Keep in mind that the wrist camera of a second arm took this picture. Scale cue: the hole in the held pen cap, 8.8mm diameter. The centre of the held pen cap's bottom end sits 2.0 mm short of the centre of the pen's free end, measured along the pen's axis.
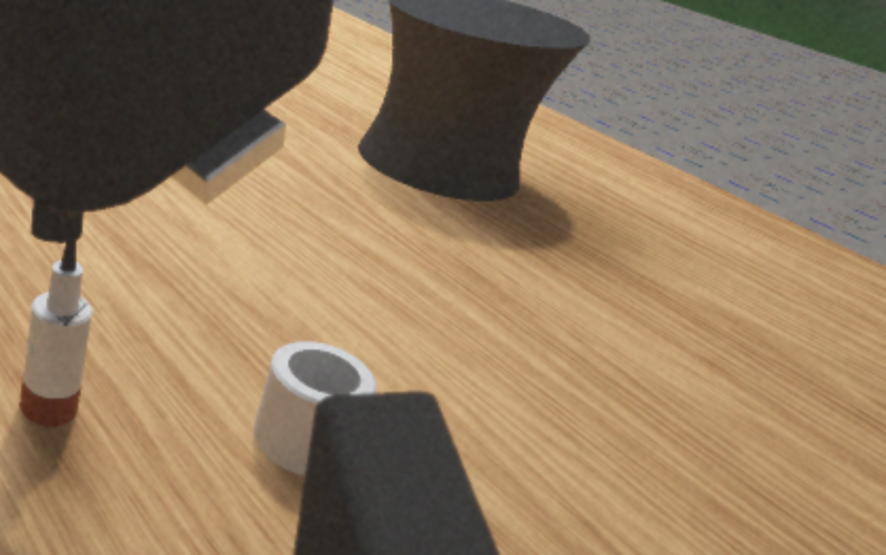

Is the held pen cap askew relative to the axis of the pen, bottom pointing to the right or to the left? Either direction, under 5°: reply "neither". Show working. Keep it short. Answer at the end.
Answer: Bottom at x=56, y=235
10 mm back along its center line: x=59, y=191
If it were straight, that would be at x=61, y=194
The difference has a component of 2.4 px to the left
At about 4.69 px/mm, that's 2.4 / 4.69 = 0.5 mm
Its tail end leans asin(0.5 / 10) = 3° that way, so its bottom points to the right
So: neither
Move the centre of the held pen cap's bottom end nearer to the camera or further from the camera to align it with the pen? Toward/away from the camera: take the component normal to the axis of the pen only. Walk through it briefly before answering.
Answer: Bottom at x=56, y=235, pen at x=71, y=241
Gap along the axis ≈ 2.0 mm
Pushed straight on, it lands at x=55, y=243
Its miss has a component of 3.8 px nearer to the camera
Scale that way ≈ 2.27 px/mm
Offset = 3.8 / 2.27 = 1.7 mm
So: Further
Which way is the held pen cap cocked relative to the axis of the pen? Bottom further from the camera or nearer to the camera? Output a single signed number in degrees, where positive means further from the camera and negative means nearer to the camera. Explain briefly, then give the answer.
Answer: Bottom at x=56, y=235
10 mm back along its center line: x=59, y=191
If it were straight, that would be at x=61, y=194
The difference has a component of 4.1 px further from the camera
At about 2.12 px/mm, that's 4.1 / 2.12 = 1.9 mm
Its tail end leans asin(1.9 / 10) = 11° that way, so its bottom points nearer to the camera
So: -11
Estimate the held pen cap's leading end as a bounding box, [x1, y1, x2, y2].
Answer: [30, 227, 81, 243]
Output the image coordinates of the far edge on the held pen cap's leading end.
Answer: x=57, y=227
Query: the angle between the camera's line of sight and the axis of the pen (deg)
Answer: 60
